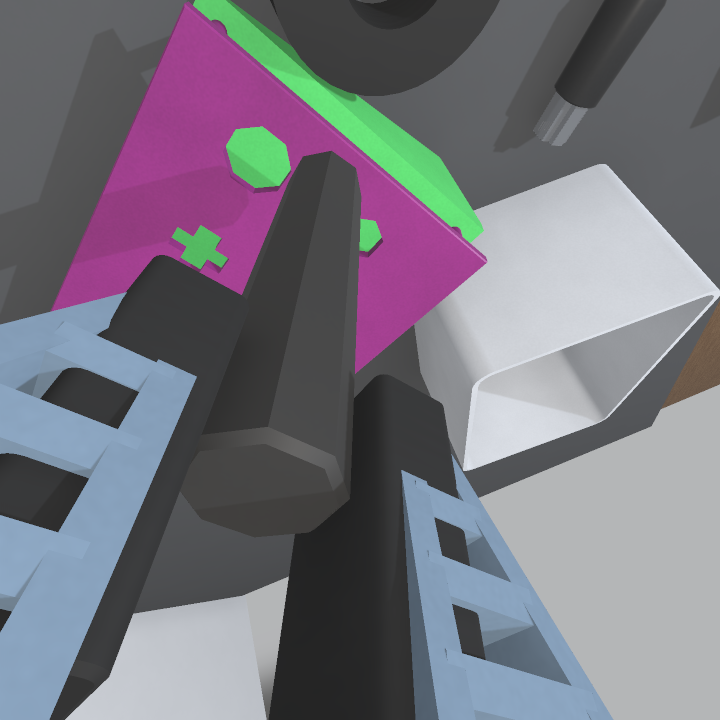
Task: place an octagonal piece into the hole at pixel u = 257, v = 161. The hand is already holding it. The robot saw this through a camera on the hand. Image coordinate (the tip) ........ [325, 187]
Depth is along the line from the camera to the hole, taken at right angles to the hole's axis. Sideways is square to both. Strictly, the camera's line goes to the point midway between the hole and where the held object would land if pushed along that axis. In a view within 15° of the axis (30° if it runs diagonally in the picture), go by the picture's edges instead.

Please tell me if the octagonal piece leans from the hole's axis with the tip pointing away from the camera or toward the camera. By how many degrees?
4.6° away
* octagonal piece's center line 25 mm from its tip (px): [316, 231]
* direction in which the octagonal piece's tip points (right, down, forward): [0.02, -0.63, 0.77]
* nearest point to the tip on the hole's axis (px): [247, 183]
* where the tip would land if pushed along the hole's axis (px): [329, 165]
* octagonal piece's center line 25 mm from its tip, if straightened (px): [317, 241]
